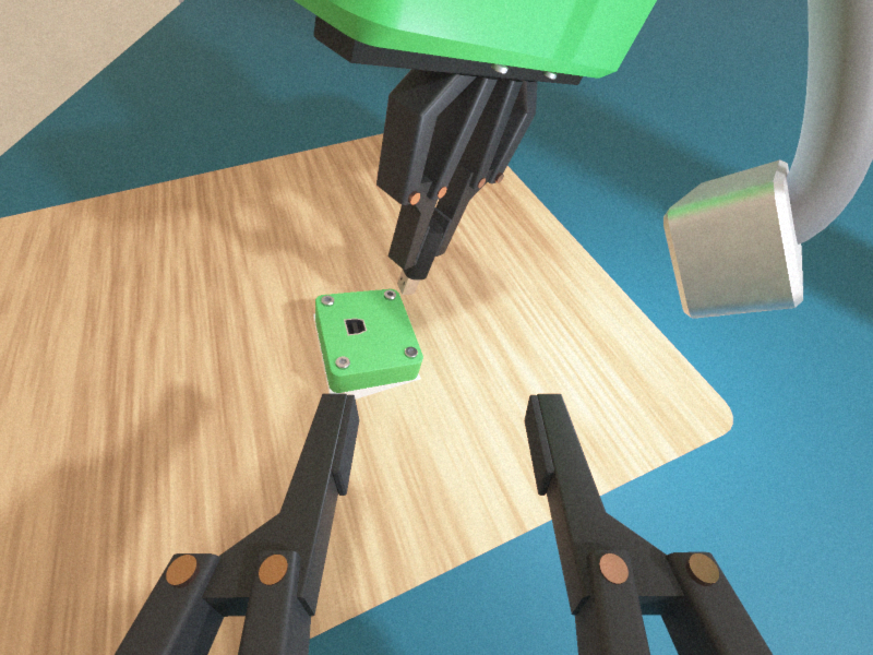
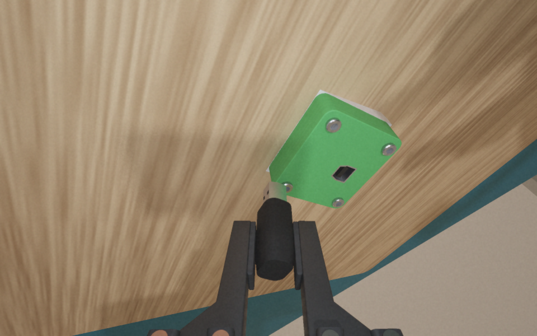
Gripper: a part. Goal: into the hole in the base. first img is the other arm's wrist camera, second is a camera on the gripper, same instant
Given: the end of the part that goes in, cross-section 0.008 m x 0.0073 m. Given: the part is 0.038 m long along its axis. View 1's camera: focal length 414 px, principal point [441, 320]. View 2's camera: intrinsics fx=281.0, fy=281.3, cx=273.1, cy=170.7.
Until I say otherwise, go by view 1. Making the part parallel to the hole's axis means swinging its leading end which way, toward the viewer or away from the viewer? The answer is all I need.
away
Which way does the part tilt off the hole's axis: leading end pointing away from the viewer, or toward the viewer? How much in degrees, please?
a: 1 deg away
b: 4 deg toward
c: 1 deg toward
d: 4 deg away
b
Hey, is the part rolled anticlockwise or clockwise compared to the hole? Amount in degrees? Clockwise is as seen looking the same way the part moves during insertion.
2 deg anticlockwise
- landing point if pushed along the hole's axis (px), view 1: [404, 296]
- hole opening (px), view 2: [343, 173]
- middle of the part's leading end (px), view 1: [406, 289]
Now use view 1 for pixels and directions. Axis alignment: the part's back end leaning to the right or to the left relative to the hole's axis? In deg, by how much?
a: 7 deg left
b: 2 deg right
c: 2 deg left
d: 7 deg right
d
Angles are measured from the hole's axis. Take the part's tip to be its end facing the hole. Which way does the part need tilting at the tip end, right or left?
Right
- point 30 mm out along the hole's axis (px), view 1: [361, 278]
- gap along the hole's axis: 5 mm
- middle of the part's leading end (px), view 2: [273, 188]
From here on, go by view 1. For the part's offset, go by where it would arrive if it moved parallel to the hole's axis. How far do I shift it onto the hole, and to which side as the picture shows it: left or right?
20 mm to the left
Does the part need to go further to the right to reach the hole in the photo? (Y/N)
N
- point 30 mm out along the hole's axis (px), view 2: [368, 228]
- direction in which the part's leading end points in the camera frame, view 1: [-0.34, 0.68, 0.65]
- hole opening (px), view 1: [355, 326]
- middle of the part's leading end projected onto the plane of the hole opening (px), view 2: [272, 180]
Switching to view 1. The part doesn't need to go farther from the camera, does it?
No, it doesn't.
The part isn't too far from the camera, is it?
Yes, it is.
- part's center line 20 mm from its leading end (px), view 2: [274, 225]
